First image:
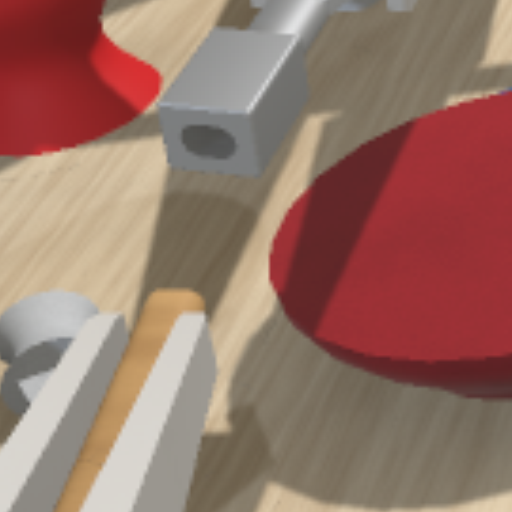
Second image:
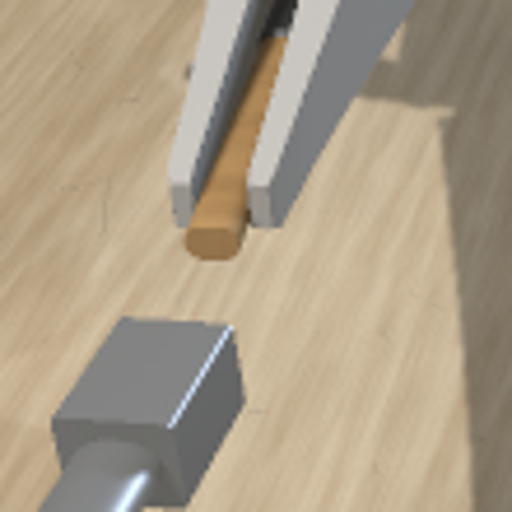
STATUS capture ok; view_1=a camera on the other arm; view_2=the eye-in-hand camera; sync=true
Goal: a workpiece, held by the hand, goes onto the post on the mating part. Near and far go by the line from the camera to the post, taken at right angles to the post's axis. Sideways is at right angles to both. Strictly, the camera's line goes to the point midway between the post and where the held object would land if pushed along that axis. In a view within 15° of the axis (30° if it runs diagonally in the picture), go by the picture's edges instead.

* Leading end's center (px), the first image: (208, 141)
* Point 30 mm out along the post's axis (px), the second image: (151, 403)
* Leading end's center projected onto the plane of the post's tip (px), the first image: (144, 283)
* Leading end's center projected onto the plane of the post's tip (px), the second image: (234, 221)
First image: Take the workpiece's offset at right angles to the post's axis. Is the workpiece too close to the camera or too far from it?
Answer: Too close
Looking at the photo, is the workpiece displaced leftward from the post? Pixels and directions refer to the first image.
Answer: Yes
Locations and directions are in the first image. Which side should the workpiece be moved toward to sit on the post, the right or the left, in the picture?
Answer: right
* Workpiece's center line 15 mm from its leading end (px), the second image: (128, 448)
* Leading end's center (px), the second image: (183, 360)
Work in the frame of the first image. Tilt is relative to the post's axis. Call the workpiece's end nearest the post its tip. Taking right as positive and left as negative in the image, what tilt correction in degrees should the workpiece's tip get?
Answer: 6°
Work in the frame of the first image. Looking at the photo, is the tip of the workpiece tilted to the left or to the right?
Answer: To the left.
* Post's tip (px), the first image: (176, 304)
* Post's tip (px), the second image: (212, 243)
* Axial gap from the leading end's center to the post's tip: 26.7 mm
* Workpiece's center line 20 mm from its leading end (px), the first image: (268, 53)
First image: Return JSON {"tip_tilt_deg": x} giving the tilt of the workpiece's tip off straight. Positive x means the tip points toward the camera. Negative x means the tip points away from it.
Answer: {"tip_tilt_deg": -4}
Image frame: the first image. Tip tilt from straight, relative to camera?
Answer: 4° away from the camera.
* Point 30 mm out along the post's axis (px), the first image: (242, 146)
